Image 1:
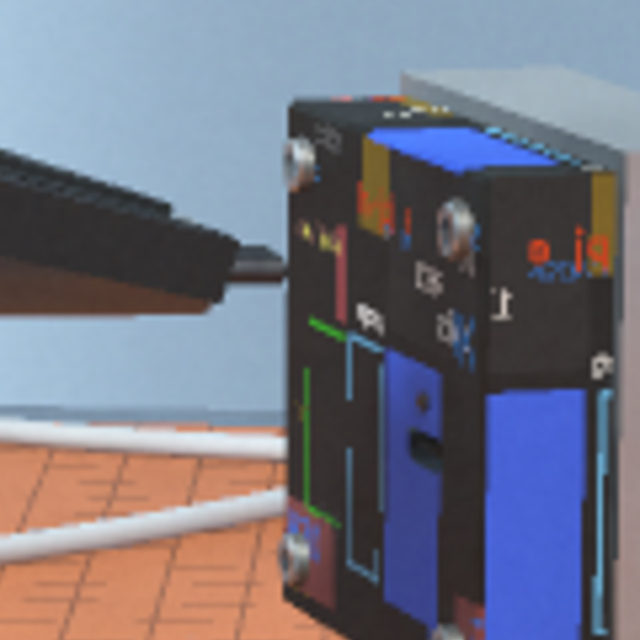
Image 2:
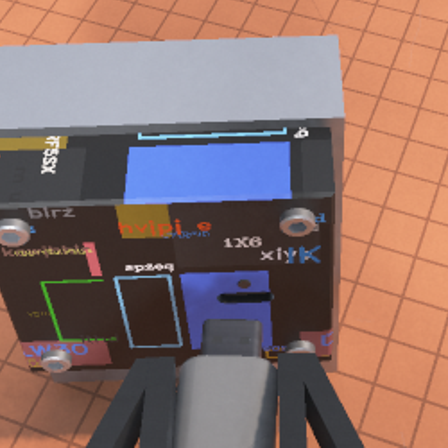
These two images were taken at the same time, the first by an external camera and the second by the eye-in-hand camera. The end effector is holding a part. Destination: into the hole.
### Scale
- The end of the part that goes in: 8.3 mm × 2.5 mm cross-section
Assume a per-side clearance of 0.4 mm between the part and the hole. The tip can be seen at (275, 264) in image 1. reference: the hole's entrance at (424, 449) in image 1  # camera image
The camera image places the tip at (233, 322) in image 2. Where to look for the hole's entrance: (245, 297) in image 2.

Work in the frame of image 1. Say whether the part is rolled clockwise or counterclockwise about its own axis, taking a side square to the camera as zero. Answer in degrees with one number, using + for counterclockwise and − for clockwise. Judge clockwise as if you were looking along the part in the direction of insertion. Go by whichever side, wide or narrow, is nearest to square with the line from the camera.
-10

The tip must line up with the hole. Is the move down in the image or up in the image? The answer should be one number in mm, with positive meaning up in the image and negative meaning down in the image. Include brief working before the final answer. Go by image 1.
Tip at (275, 264), hole at (424, 449)
Gap along the axis ≈ 14.1 mm
Pushed straight in, it lands at (423, 257)
Its miss has a component of 192.0 px up in the image
Scale that way ≈ 11.1 px/mm
Offset = 192.0 / 11.1 = 17.3 mm
So: -17.3

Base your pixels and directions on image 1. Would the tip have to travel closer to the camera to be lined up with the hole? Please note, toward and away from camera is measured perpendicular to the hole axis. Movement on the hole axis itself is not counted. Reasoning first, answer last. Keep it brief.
Image 1: tip at (275, 264), hole at (424, 449)
Image 2: tip at (233, 322), hole at (245, 297)
Let g be the gap along the axis, d the offset away from image 1's camera, and s the offset downward in image 1
s ≈ -17.3 mm
In image 1 it looks 12.3 mm out along the axis: 0.94 g + 0.35 d + 0.01 s = 12.3
In image 2 it looks -1.7 mm across the axis (right is positive): -0.97 d + 0.23 s = -1.7
Solving: g = 14.1 mm, d = -2.3 mm
So: No

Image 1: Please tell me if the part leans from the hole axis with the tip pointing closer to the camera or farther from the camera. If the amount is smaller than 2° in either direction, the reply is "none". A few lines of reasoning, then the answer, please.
If it were straight, the part would be seen about 71° from end-on
It's seen about 74° from end-on
Its back end leans 74 - 71 = 3° farther from the camera, so its tip points closer to the camera
So: Closer
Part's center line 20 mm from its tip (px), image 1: (55, 265)
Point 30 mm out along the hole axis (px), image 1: (106, 469)
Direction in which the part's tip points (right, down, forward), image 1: [0.94, -0.01, 0.34]
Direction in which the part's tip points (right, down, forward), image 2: [0.03, -0.68, 0.73]
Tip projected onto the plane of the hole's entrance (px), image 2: (233, 235)
